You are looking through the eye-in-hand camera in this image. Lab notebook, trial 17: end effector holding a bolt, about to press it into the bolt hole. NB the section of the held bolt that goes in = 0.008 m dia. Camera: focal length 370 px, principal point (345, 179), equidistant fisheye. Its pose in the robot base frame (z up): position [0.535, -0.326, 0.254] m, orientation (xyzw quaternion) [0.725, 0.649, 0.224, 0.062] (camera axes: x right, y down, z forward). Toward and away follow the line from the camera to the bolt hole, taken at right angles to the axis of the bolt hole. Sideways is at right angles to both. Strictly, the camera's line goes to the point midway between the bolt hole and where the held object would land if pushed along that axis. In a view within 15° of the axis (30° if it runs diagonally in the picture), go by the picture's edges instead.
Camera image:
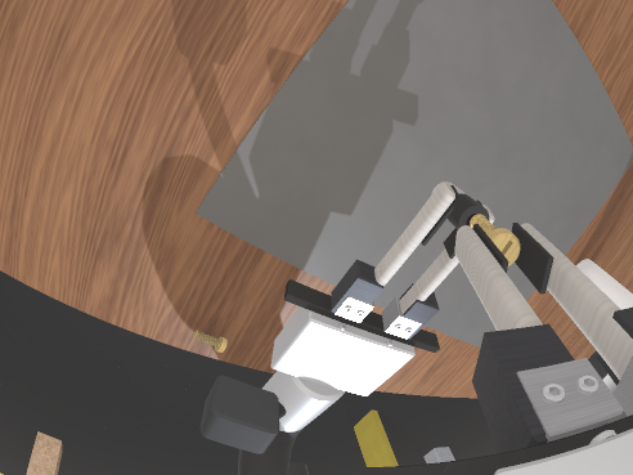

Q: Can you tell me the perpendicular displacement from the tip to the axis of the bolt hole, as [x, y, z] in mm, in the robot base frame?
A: [5.1, 3.7, 1.1]
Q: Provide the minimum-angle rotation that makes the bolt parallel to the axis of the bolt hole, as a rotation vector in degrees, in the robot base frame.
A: [-7, 1, -1]
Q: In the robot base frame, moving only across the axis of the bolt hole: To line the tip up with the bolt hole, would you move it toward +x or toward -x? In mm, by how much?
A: +x, 5.1 mm
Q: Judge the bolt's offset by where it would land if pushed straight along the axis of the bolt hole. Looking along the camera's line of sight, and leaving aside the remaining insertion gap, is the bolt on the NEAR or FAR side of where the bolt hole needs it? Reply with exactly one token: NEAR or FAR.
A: NEAR
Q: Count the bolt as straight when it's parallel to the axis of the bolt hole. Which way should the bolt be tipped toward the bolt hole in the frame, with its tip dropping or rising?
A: dropping
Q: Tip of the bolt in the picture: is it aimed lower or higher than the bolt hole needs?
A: higher
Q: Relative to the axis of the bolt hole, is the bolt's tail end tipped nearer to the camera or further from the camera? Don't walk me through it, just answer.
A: Nearer
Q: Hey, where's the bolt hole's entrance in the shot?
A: (474, 221)
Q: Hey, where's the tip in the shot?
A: (478, 222)
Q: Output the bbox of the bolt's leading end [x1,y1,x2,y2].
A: [470, 214, 486, 229]
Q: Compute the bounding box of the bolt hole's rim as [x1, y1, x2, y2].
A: [466, 213, 482, 230]
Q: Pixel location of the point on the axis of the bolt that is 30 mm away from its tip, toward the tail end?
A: (502, 251)
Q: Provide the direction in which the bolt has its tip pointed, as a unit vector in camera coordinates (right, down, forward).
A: [0.01, -0.27, 0.96]
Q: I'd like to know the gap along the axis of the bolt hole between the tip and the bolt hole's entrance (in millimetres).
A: 11.3 mm
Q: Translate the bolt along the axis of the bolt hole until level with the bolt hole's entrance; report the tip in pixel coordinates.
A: (467, 213)
